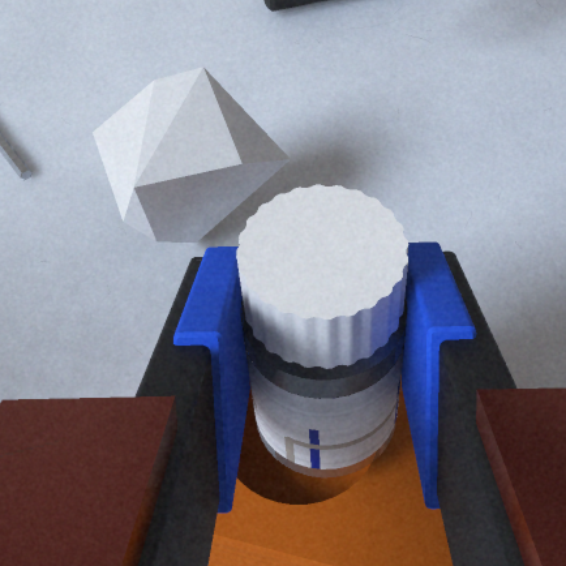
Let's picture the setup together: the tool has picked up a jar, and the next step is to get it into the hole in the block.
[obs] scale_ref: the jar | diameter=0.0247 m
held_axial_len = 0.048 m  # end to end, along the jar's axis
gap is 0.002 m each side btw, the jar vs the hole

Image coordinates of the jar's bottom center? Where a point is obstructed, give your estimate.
x=326, y=416
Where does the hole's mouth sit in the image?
x=300, y=426
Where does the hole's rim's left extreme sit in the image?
x=220, y=430
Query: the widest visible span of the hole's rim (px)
160 px
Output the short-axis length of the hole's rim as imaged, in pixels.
146 px
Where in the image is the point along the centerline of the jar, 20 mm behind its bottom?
x=325, y=355
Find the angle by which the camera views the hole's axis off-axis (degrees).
27.4°
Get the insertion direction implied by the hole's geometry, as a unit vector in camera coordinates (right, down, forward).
[0.02, 0.66, 0.75]
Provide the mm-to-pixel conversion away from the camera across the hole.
5.1
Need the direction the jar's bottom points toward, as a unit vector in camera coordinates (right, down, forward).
[0.02, 0.66, 0.75]
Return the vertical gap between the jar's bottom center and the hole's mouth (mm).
3.6 mm
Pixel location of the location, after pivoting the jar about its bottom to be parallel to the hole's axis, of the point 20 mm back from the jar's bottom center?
x=325, y=355
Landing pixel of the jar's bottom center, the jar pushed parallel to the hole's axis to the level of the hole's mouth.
x=326, y=425
